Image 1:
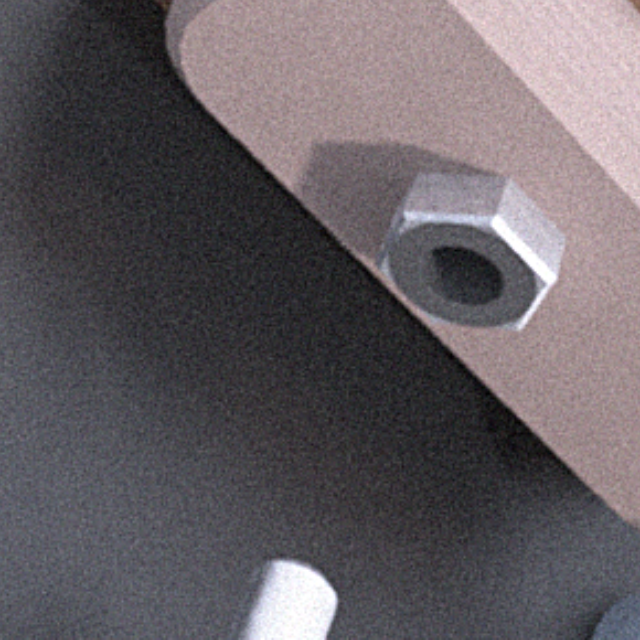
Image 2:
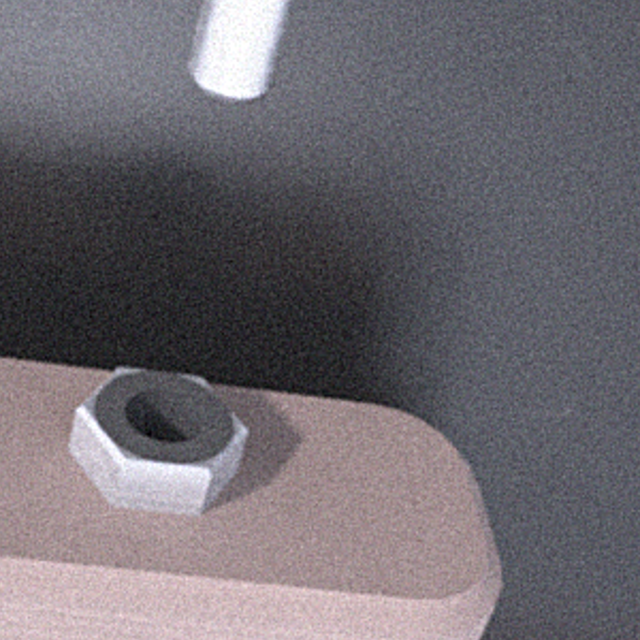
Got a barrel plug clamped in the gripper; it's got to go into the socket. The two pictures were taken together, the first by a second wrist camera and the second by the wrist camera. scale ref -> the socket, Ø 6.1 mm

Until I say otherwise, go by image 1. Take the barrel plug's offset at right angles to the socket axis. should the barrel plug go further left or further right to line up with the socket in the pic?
further right
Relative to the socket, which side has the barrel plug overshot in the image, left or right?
Left
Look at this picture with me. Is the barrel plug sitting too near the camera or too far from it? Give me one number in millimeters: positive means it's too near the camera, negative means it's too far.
-5 mm
